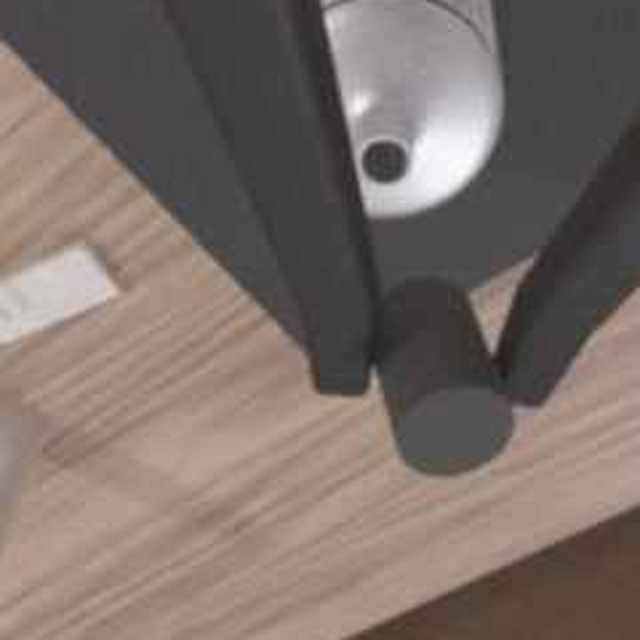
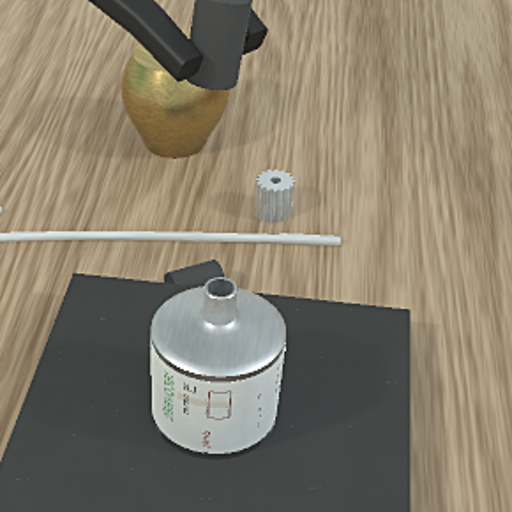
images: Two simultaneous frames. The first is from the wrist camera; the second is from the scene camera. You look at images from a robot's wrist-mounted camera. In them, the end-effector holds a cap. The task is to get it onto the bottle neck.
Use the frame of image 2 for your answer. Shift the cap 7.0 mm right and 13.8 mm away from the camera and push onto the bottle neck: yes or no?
No. That move goes the wrong way. Tilt the cap's tail end 7 degrees left and 7 degrees toward the camera, pivoting on its leading end. Shift the cap 7.0 mm right and 13.8 mm toward the camera. Then push it straight on.
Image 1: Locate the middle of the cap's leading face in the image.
(419, 322)
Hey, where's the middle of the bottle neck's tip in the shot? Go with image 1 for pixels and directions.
(384, 162)
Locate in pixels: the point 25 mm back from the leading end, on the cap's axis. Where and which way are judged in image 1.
(452, 425)
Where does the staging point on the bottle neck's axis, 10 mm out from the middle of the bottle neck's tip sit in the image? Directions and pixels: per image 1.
(384, 186)
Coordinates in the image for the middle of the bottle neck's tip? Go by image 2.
(220, 287)
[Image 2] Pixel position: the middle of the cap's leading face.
(210, 80)
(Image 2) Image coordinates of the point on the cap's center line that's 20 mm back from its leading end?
(220, 17)
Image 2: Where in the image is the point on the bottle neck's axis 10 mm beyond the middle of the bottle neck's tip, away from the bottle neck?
(221, 266)
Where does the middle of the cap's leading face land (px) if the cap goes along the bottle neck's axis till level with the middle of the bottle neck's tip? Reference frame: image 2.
(203, 264)
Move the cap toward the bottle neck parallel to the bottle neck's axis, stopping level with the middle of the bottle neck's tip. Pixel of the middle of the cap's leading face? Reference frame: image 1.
(411, 97)
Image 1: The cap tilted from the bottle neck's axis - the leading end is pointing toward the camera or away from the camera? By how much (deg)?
toward, 1 degree
